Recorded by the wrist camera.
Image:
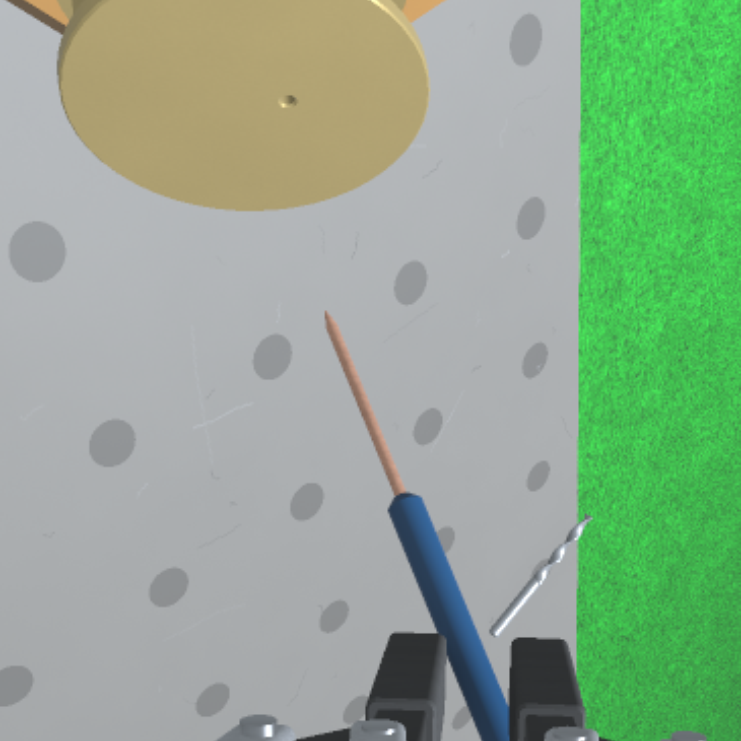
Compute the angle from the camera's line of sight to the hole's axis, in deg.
53°
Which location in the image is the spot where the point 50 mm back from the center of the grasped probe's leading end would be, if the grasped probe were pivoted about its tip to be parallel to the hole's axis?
(363,576)
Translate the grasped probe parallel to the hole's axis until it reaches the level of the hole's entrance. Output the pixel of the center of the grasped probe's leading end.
(294,92)
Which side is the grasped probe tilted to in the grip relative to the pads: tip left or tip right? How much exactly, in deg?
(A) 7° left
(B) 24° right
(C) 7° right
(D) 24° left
D
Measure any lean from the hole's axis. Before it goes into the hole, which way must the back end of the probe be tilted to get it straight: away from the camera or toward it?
The back end must be tilted 2° away from the camera.
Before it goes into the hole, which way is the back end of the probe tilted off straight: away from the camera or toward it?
The back end is tilted 2° toward the camera.
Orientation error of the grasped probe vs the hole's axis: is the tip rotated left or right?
left
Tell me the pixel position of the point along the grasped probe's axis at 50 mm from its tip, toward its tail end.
(426,558)
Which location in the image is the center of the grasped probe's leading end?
(325,310)
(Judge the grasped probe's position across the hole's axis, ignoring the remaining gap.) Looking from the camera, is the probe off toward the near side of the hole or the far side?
Near side
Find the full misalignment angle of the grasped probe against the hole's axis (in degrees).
13°
